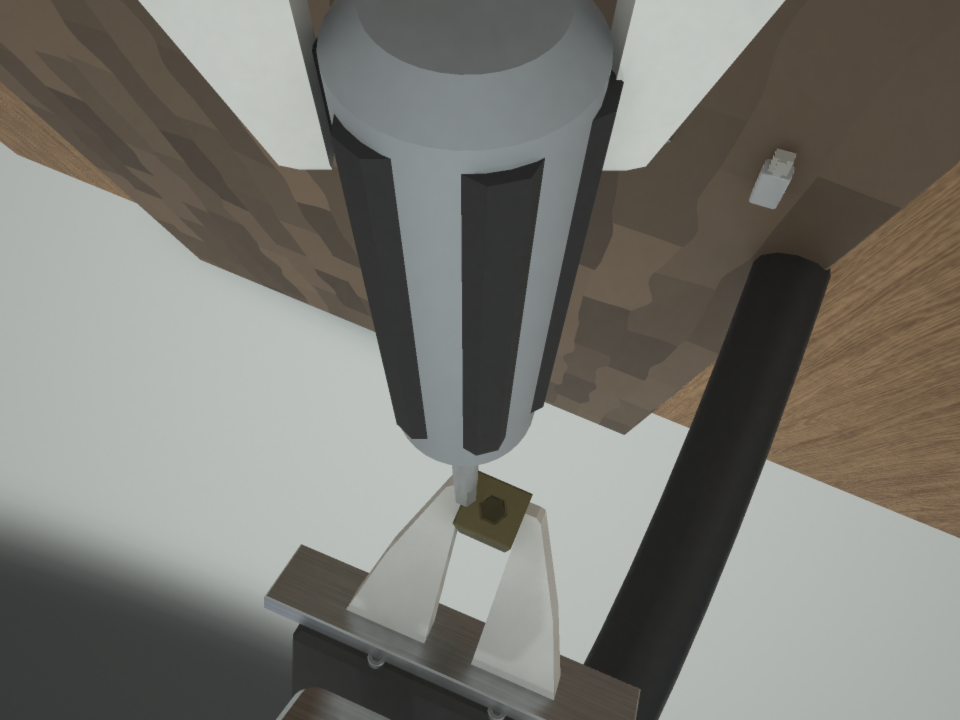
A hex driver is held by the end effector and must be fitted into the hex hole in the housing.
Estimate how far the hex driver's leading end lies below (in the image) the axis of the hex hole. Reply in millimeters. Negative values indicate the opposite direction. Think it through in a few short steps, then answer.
Tip at (465, 496), hex hole at (492, 508)
Gap along the axis ≈ 0.5 mm
Pushed straight in, it lands at (465, 496)
Its miss has a component of 12.2 px toward the top of the picture
Scale that way ≈ 5.05 px/mm
Offset = 12.2 / 5.05 = 2.4 mm
=> -2.4

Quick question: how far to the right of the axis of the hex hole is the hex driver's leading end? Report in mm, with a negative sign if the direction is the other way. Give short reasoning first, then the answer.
Tip at (465, 496), hex hole at (492, 508)
Gap along the axis ≈ 0.5 mm
Pushed straight in, it lands at (465, 496)
Its miss has a component of 27.6 px to the left
Scale that way ≈ 4.96 px/mm
Offset = 27.6 / 4.96 = 5.6 mm
=> -5.6

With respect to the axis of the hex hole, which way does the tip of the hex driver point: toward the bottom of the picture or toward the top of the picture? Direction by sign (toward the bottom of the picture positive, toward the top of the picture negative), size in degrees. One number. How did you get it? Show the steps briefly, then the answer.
Tip at (465, 496)
50 mm back along its center line: (465, 391)
If it were straight, that would be at (455, 460)
The difference has a component of 70.2 px toward the top of the picture
At about 7.31 px/mm, that's 70.2 / 7.31 = 9.6 mm
Its back end leans asin(9.6 / 50) = 11° that way, so its tip points toward the bottom of the picture
=> +11

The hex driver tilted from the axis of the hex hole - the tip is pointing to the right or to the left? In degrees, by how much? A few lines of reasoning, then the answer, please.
Tip at (465, 496)
50 mm back along its center line: (465, 391)
If it were straight, that would be at (455, 460)
The difference has a component of 9.0 px to the right
At about 7.41 px/mm, that's 9.0 / 7.41 = 1.2 mm
Its back end leans asin(1.2 / 50) = 1° that way, so its tip points to the left
=> Left, 1°

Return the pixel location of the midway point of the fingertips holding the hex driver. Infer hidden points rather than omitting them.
(463, 154)

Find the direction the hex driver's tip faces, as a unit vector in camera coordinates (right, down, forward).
[-0.02, 0.46, 0.89]

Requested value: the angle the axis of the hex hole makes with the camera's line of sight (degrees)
4°

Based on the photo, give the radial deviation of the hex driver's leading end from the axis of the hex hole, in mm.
6.1 mm
